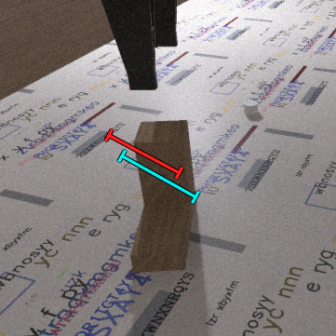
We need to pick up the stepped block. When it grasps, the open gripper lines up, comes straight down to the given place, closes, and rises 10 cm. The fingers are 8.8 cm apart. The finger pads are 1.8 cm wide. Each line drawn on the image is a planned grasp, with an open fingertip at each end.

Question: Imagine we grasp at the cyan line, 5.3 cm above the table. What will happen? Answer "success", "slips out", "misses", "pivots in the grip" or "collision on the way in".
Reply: slips out
